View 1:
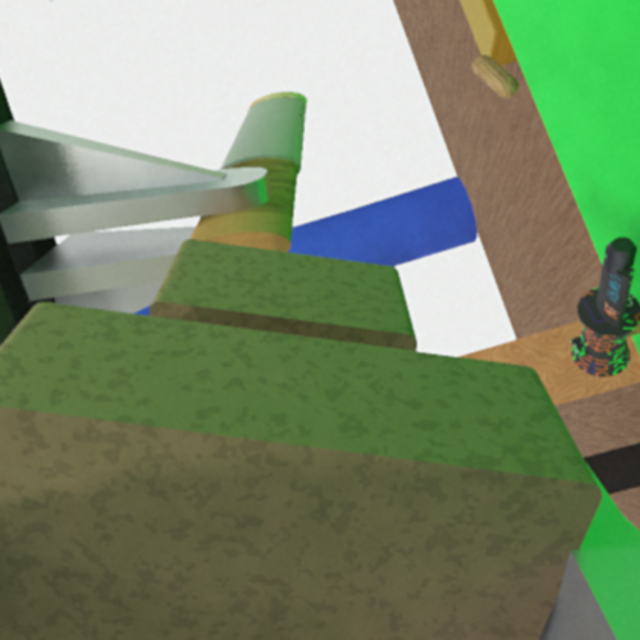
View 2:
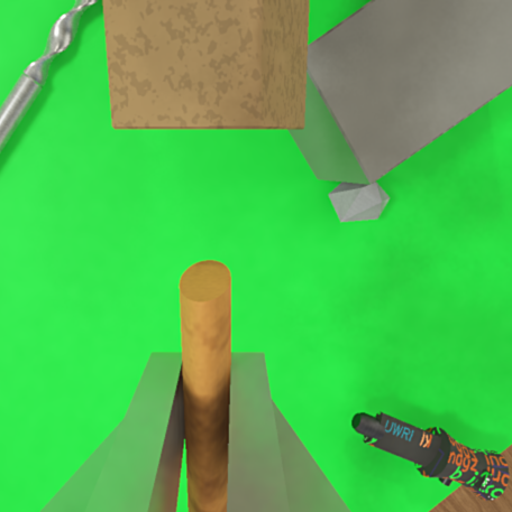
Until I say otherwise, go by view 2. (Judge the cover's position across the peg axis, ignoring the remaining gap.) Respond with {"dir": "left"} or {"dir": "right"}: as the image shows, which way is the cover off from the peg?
{"dir": "right"}
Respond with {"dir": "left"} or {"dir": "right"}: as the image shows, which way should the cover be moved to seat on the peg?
{"dir": "left"}
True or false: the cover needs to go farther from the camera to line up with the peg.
False
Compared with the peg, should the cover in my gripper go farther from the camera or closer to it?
It should go closer to the camera.
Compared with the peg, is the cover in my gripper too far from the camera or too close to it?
It's too far from the camera.
